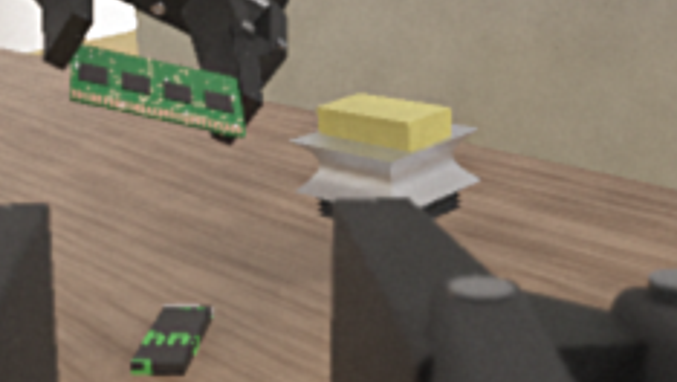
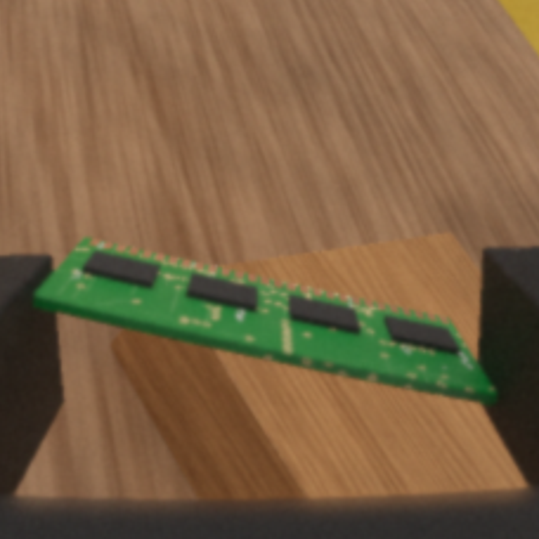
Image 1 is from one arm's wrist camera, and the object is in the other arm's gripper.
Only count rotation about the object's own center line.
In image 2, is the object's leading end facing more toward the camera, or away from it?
Away
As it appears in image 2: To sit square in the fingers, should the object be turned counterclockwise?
Yes
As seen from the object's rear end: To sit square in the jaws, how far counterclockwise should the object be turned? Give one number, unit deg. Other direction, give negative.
14
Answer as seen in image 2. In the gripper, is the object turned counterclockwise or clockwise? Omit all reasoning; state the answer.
Clockwise
